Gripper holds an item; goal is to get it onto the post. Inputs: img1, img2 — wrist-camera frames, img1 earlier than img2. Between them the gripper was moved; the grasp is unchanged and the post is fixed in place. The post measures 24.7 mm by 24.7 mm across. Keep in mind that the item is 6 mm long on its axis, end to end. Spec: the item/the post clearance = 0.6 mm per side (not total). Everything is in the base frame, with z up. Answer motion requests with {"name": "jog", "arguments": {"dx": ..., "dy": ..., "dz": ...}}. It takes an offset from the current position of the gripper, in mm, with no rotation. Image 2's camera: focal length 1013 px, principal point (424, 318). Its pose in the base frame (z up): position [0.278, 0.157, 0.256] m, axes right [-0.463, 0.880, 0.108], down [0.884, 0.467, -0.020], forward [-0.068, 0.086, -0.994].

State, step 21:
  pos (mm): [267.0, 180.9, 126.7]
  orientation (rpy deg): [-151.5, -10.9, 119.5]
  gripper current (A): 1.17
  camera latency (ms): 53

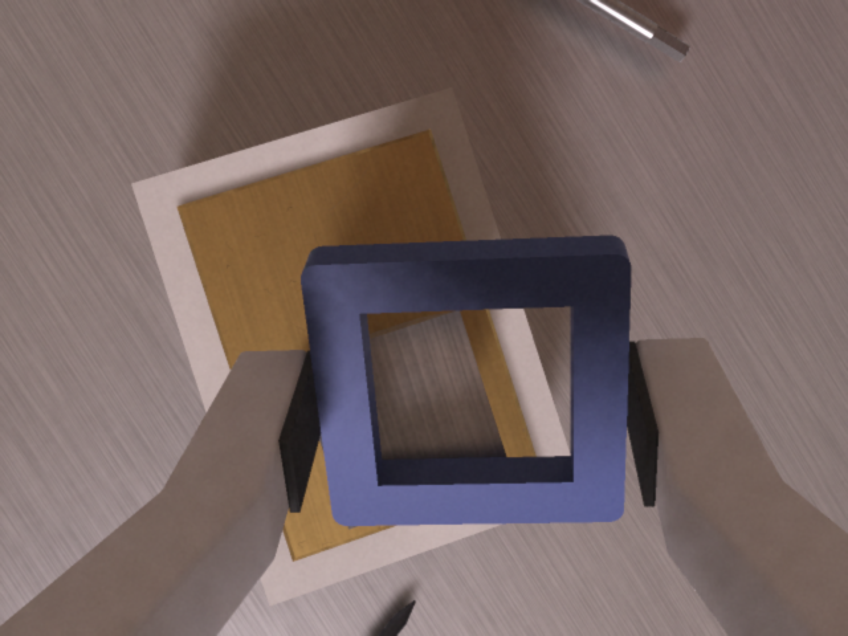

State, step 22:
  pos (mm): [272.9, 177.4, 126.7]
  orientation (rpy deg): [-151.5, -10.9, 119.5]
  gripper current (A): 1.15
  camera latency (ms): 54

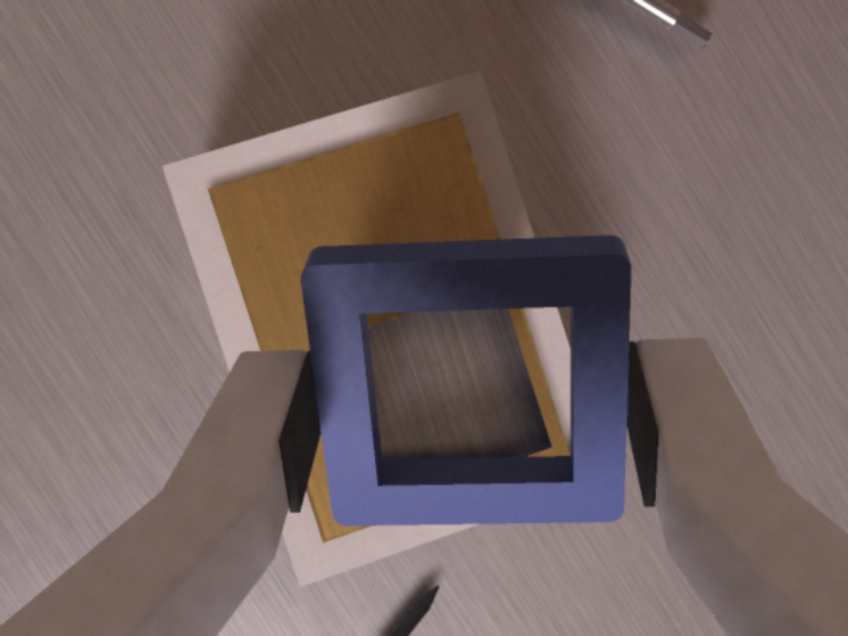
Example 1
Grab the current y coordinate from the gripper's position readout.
177.4 mm

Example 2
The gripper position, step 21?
[267.0, 180.9, 126.7]

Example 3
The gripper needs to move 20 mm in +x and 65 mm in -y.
{"name": "jog", "arguments": {"dx": 20.0, "dy": -65.0, "dz": 0.0}}
